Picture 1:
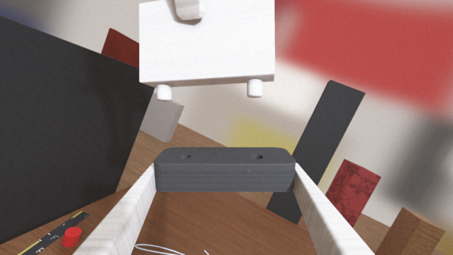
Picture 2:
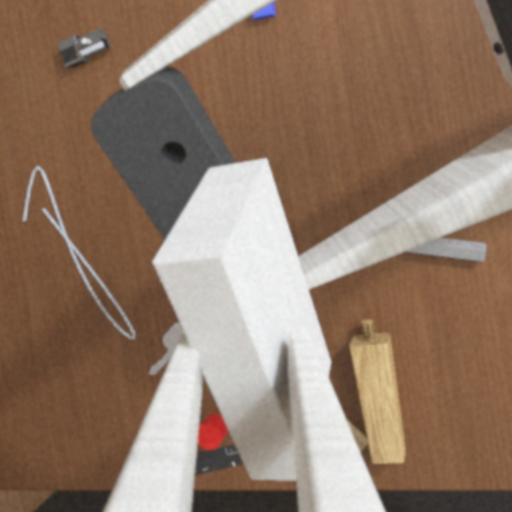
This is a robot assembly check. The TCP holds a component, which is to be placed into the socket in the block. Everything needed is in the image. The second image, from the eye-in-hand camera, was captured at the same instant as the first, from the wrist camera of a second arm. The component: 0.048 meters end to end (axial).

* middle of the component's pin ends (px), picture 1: [207, 98]
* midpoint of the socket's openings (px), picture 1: [220, 156]
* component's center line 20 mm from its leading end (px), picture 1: [207, 58]
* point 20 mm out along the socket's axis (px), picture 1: [220, 126]
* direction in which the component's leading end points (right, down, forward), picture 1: [0.01, 1.00, -0.01]
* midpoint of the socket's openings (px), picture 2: [210, 211]
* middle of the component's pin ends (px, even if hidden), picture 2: [281, 253]
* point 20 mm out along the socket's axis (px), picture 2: [204, 239]
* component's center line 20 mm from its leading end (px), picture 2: [265, 299]
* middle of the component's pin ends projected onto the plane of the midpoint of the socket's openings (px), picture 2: [280, 194]
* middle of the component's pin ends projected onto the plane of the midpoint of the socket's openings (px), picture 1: [208, 172]
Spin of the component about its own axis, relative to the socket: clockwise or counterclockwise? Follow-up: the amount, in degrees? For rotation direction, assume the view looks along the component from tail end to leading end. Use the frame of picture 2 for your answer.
12 deg clockwise
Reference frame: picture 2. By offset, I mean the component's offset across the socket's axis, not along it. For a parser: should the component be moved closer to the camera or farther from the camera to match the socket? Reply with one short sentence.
It should be moved farther from the camera.
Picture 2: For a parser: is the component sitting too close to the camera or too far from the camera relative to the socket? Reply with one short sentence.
It is too close to the camera.
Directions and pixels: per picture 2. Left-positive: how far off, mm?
-22.6 mm
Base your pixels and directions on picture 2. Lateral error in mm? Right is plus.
22.6 mm
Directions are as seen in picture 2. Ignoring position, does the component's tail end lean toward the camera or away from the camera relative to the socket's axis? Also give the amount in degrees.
8 deg away
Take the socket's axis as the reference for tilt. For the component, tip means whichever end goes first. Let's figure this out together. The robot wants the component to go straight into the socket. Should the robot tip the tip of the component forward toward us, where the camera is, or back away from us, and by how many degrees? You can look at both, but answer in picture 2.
Back away from us, 8 degrees.
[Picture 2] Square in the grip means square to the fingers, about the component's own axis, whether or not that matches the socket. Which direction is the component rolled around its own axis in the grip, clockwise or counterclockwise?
counterclockwise
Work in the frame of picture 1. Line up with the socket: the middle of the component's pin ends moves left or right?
right
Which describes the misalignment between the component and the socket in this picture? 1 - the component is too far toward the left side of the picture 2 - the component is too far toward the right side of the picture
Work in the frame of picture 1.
1
